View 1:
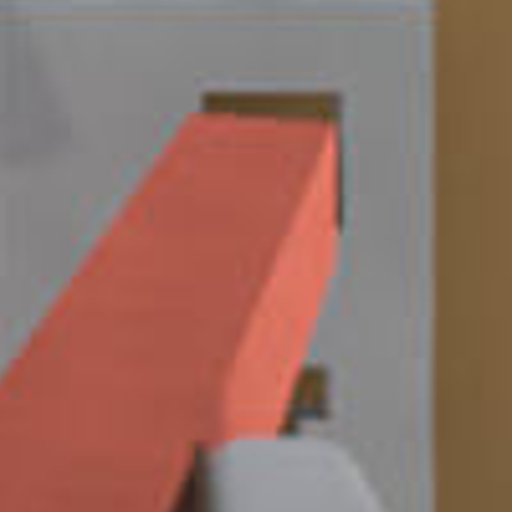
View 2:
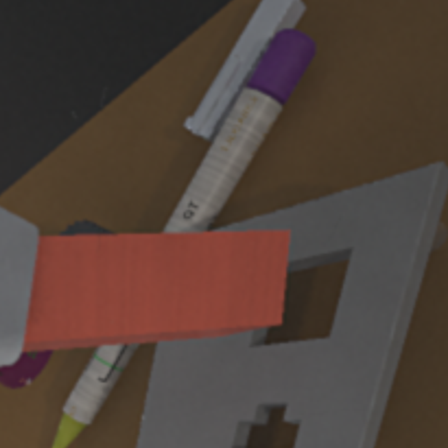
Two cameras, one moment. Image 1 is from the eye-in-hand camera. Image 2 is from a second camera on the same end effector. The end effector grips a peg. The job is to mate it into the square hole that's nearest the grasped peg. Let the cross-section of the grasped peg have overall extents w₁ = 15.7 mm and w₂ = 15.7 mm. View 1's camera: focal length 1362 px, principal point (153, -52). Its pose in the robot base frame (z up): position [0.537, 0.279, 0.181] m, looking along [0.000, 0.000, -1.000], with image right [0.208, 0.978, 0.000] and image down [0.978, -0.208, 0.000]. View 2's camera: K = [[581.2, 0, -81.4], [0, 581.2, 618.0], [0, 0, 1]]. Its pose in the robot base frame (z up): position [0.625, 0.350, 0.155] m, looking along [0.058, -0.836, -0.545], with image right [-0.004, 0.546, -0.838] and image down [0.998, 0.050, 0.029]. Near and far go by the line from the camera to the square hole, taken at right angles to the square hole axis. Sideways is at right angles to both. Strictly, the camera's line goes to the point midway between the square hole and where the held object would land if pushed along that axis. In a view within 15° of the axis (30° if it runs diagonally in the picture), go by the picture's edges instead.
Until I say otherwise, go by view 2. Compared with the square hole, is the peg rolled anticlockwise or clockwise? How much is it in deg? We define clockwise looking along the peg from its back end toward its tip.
0 degrees
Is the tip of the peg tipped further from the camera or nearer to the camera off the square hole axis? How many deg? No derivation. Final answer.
nearer, 7 degrees
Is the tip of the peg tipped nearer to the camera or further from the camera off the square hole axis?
nearer
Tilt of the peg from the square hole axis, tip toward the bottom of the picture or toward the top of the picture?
up
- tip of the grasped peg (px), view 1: (263, 186)
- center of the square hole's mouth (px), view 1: (272, 161)
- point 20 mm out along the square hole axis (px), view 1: (289, 191)
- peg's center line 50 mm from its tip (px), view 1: (129, 450)
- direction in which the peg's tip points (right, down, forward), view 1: [0.27, -0.23, 0.93]
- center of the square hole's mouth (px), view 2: (297, 300)
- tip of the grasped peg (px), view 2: (252, 287)
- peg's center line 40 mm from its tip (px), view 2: (75, 297)
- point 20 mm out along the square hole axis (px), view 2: (247, 272)
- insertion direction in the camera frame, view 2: [0.84, -0.03, 0.55]
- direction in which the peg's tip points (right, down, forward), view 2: [0.96, -0.18, 0.24]
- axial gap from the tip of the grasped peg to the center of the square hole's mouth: 13.7 mm
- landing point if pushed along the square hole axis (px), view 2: (285, 305)
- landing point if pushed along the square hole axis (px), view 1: (253, 166)
